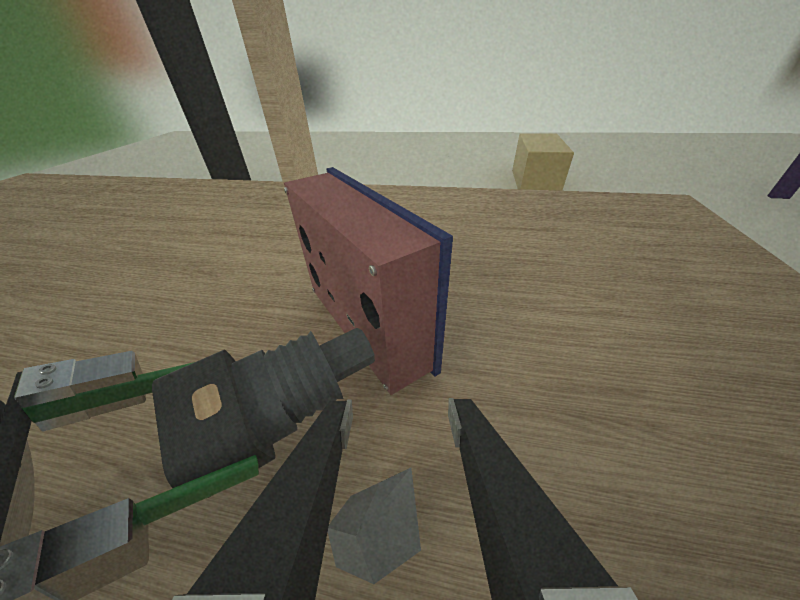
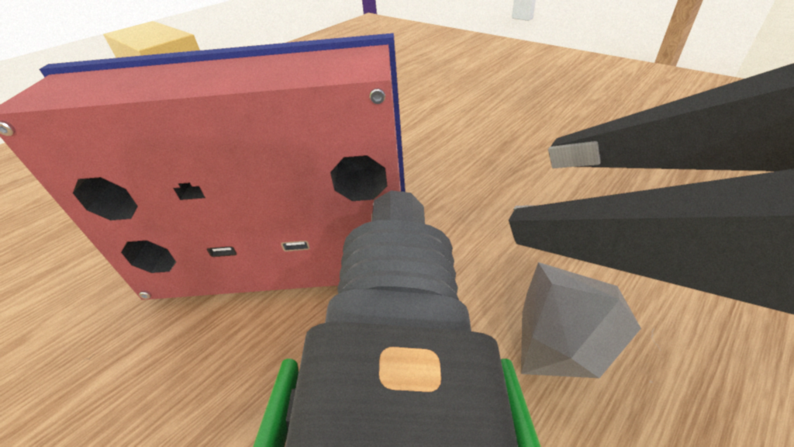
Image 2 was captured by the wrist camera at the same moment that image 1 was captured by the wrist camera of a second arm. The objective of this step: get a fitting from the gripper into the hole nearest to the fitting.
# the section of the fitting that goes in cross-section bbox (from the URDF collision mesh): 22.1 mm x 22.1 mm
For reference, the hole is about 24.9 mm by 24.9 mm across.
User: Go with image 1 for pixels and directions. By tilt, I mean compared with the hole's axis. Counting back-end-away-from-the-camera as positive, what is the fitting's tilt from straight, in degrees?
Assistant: 4 degrees
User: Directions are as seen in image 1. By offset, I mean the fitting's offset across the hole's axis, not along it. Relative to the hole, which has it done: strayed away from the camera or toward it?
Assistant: toward
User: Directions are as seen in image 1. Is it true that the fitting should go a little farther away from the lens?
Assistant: Yes
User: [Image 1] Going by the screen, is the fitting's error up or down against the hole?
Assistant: The error is down on the screen.
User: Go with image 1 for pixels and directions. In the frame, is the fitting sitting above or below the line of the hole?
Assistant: Below
